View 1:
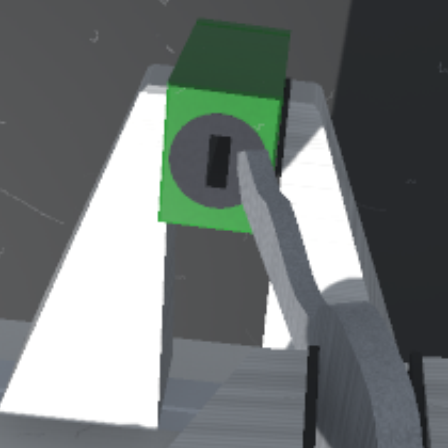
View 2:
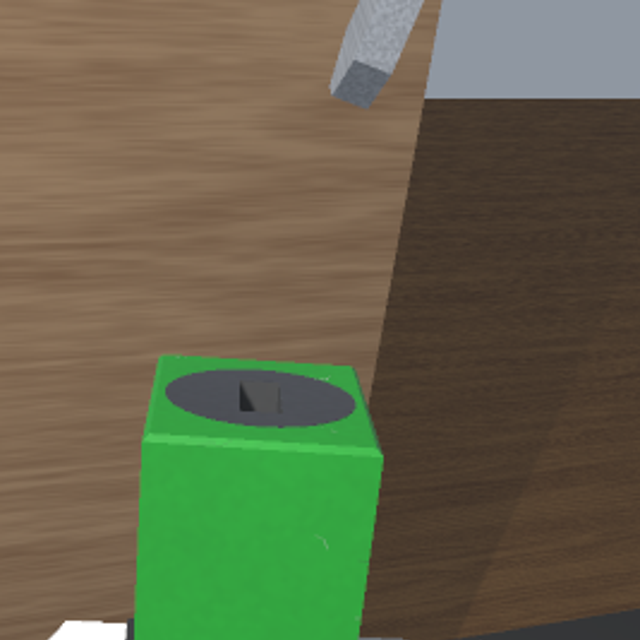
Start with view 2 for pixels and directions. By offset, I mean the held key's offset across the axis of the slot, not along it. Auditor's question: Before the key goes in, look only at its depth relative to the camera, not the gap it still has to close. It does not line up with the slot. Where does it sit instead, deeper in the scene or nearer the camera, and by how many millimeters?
Deeper in the scene, 7.1 mm
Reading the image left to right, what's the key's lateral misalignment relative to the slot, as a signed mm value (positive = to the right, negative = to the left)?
+3.8 mm
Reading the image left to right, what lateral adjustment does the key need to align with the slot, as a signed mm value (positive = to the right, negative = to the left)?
-3.8 mm
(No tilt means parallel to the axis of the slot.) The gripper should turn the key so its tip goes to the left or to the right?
So the tip goes to the right.
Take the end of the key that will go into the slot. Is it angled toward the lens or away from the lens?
Away from the lens
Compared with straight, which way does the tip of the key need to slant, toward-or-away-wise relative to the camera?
Toward the camera
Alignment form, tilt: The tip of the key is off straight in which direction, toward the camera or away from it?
The tip is off straight by 11° away from the camera.
